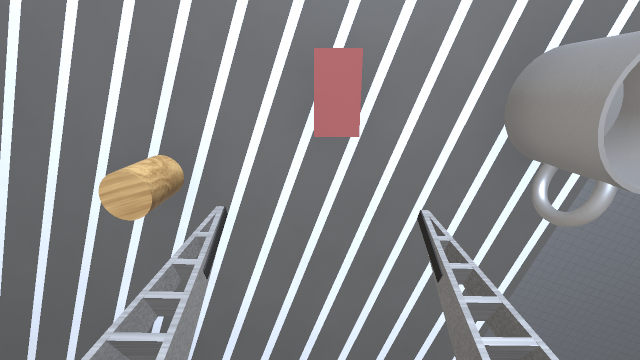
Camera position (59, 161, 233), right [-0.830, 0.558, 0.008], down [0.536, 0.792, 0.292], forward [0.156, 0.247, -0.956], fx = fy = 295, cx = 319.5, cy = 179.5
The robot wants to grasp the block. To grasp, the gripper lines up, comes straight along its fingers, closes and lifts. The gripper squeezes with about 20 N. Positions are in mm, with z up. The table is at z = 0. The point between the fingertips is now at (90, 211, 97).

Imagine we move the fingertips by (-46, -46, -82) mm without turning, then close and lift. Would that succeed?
Yes

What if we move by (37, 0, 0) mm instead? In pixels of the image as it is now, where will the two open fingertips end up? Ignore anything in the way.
(171, 247) and (356, 250)

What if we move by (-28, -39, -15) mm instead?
(229, 110) and (420, 115)

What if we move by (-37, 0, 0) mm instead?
(286, 170) and (485, 174)

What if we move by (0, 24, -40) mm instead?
(268, 214) and (415, 216)

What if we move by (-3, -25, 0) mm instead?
(197, 168) and (398, 172)

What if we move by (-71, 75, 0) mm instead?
(424, 250) and (605, 253)

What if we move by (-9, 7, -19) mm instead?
(257, 197) and (427, 201)
